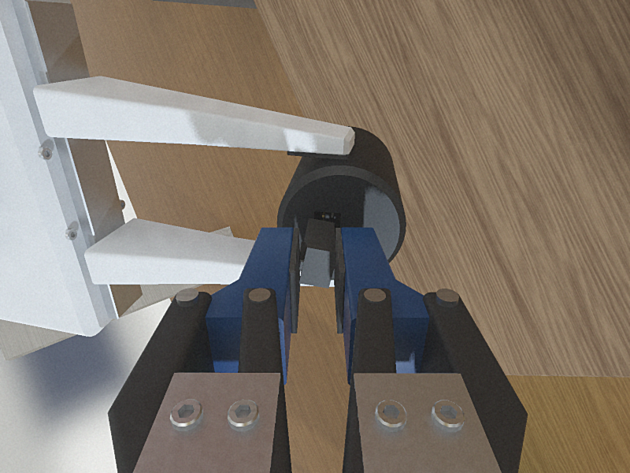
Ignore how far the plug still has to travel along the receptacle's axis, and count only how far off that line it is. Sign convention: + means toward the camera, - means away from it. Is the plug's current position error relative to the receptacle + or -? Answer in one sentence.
The error is -.

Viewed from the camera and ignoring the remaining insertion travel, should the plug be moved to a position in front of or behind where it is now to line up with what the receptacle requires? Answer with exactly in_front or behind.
in_front

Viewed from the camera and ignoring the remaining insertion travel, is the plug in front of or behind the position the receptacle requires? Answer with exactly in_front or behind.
behind

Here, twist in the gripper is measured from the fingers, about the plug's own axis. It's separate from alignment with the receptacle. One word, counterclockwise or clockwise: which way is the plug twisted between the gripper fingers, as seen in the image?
clockwise

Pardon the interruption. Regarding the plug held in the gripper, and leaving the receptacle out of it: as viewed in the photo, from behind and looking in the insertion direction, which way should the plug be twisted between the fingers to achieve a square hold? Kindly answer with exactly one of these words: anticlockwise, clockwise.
anticlockwise

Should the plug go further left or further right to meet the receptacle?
right

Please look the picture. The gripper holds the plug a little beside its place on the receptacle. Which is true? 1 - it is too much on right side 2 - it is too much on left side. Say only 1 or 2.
2

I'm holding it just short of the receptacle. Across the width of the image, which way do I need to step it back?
To the right.

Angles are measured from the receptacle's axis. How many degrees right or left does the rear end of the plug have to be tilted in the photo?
6° left.

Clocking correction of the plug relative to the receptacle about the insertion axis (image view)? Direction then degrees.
CCW 10 deg

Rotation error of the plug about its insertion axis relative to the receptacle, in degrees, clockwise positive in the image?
+10

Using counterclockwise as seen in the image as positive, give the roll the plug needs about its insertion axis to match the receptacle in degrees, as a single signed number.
10
